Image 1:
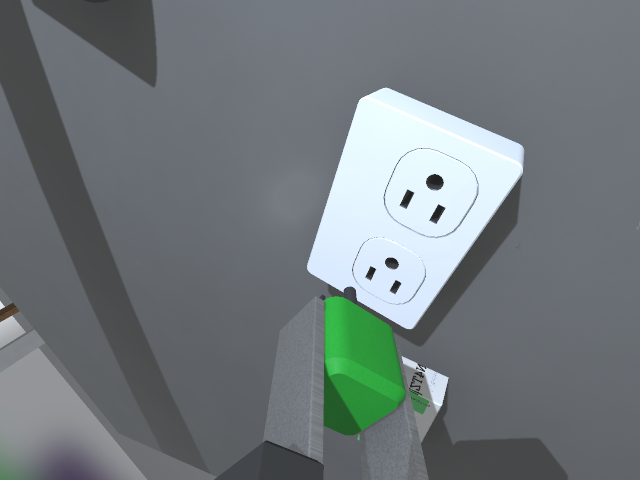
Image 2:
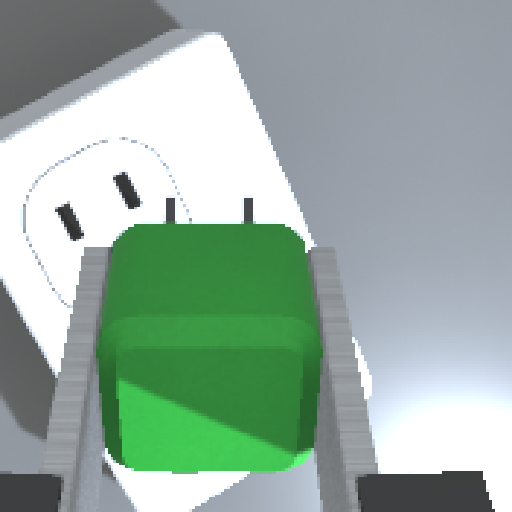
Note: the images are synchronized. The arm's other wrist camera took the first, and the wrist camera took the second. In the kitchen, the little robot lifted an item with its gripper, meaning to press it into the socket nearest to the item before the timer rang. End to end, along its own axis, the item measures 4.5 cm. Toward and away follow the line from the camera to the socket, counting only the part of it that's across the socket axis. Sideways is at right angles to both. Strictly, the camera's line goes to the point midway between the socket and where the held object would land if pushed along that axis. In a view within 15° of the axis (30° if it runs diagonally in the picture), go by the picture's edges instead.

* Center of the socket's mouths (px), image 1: (386, 272)
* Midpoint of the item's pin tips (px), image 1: (339, 299)
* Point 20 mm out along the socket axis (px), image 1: (371, 299)
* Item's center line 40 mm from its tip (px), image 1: (343, 392)
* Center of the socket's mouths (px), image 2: (110, 229)
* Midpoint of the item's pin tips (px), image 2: (209, 238)
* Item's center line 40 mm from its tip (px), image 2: (209, 391)
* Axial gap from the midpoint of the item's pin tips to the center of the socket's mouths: 0.0291 m
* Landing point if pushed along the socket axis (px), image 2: (157, 205)
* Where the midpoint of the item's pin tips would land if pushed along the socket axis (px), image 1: (366, 260)

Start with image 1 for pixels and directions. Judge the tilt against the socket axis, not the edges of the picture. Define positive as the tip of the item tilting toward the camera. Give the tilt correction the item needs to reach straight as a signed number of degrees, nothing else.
10

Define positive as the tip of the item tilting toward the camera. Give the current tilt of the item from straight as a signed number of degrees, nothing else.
-10

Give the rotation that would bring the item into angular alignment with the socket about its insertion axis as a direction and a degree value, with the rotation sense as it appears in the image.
anticlockwise 22 deg

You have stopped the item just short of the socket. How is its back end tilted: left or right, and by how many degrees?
Right, 25°

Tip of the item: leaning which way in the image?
Left
